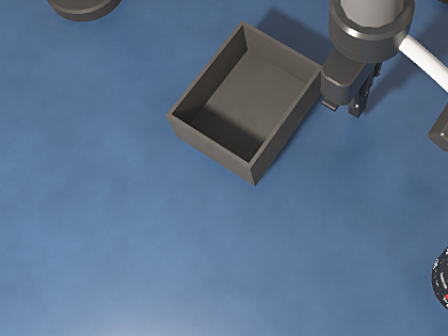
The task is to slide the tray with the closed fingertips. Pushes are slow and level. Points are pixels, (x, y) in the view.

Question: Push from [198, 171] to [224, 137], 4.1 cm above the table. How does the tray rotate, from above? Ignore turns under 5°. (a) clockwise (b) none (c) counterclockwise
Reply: b
